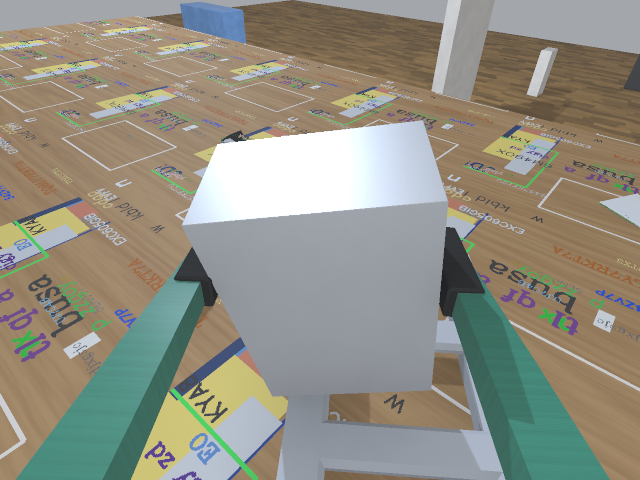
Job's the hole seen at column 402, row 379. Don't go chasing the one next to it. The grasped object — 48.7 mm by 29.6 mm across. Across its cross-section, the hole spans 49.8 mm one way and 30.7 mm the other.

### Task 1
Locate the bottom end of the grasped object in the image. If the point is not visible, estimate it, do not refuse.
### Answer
(349, 350)
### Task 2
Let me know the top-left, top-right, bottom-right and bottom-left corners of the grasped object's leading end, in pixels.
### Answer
(282, 318), (417, 309), (431, 390), (272, 396)
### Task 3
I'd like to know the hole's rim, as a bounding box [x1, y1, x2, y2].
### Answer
[328, 339, 485, 428]
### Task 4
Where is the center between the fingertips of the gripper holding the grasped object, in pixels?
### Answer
(331, 234)
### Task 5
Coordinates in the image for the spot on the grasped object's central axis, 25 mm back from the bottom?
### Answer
(340, 305)
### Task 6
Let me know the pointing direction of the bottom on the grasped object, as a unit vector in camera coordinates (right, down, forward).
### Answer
[0.14, 0.71, 0.69]
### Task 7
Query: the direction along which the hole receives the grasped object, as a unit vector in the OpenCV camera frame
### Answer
[-0.03, 0.78, 0.62]
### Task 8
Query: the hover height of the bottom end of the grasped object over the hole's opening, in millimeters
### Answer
13
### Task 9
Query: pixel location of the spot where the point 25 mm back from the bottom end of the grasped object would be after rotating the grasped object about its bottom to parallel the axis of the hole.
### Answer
(354, 298)
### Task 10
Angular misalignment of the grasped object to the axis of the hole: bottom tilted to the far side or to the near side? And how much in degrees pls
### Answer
7.8 deg to the far side
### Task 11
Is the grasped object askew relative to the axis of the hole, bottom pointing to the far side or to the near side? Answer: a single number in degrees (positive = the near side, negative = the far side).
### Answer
-7.8
